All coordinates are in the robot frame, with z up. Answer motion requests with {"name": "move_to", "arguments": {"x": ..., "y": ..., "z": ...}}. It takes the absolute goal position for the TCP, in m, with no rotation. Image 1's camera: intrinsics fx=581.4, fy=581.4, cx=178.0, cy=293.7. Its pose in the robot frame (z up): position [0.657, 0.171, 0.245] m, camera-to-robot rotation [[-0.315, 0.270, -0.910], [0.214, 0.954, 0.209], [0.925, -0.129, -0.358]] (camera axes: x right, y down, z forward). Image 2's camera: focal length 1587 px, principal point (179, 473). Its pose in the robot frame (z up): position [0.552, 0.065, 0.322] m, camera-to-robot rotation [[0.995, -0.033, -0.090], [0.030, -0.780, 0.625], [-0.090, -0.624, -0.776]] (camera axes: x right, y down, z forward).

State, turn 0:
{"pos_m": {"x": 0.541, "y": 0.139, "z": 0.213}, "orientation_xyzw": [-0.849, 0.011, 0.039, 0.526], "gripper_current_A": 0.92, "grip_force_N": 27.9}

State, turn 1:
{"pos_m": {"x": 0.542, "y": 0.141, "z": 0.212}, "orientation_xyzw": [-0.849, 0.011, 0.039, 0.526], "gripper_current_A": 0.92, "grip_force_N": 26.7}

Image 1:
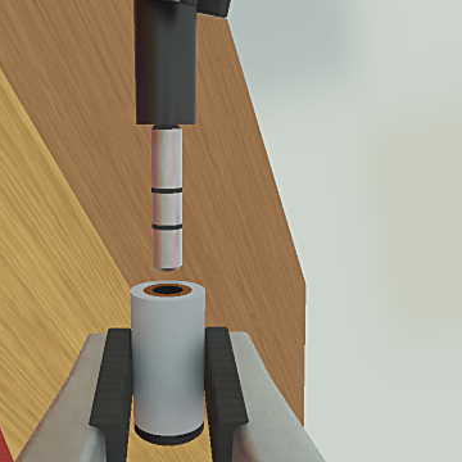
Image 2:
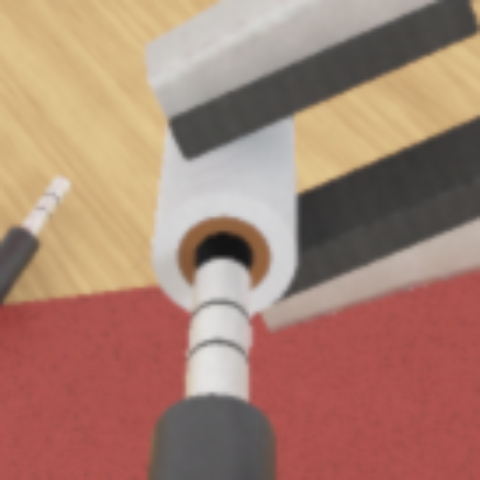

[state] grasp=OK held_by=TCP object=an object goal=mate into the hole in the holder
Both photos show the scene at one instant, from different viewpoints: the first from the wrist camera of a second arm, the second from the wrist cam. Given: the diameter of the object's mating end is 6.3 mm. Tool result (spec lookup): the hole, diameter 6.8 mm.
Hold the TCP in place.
{"name": "move_to", "arguments": {"x": 0.542, "y": 0.141, "z": 0.212}}
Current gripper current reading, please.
0.92 A
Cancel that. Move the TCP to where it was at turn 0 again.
{"name": "move_to", "arguments": {"x": 0.541, "y": 0.139, "z": 0.213}}
